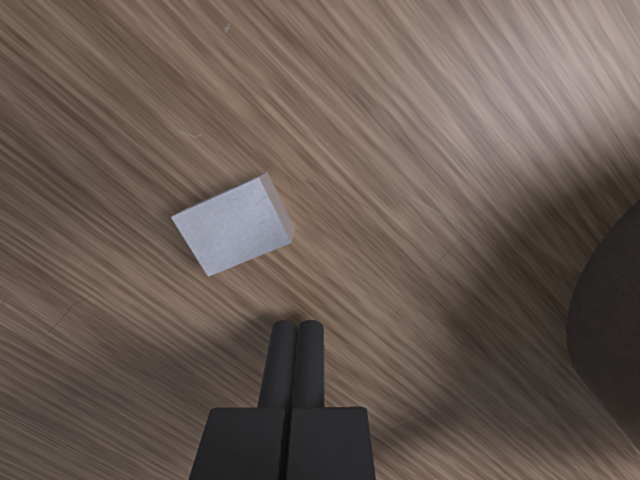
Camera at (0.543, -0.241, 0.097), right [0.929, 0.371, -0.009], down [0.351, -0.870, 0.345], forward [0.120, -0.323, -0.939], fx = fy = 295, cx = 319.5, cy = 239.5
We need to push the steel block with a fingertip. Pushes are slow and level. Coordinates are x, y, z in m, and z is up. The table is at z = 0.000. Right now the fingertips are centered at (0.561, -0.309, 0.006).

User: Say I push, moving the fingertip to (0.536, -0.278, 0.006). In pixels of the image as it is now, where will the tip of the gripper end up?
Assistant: (260, 234)

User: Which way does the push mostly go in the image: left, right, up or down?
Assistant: up

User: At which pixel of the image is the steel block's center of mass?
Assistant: (237, 223)

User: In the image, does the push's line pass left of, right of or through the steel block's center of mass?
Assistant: Right of it

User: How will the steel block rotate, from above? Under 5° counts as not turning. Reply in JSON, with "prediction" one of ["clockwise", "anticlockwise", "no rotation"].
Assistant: {"prediction": "anticlockwise"}
